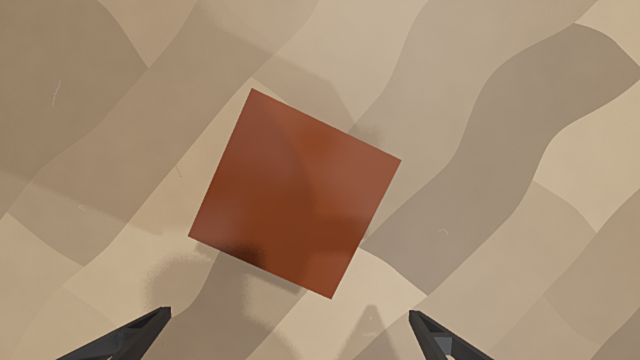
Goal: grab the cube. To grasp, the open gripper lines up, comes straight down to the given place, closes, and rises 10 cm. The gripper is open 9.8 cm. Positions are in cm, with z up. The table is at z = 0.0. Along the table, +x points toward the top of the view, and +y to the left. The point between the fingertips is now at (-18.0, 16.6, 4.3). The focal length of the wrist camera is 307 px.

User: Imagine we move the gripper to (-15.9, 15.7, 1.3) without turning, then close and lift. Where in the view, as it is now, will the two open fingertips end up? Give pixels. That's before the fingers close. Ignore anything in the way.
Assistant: (214, 238) and (409, 242)

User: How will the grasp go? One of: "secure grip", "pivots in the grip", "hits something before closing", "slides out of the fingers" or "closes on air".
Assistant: slides out of the fingers
